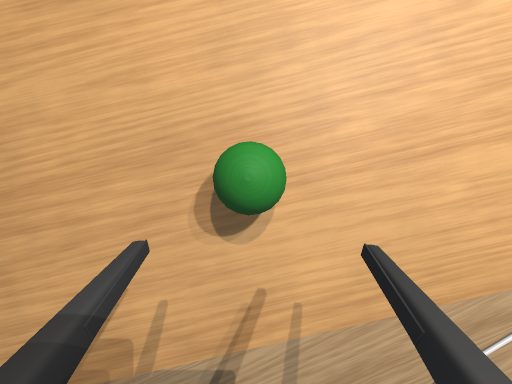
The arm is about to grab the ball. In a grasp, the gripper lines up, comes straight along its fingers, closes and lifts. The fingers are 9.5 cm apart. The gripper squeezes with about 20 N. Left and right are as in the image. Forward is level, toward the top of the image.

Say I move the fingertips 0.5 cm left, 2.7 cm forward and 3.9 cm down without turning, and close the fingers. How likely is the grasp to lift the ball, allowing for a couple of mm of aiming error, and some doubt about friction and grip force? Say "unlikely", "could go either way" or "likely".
could go either way

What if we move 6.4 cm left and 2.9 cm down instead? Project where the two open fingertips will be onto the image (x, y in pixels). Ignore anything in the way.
(62, 231) and (226, 234)

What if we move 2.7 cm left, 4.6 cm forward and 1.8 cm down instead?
(114, 148) and (295, 152)
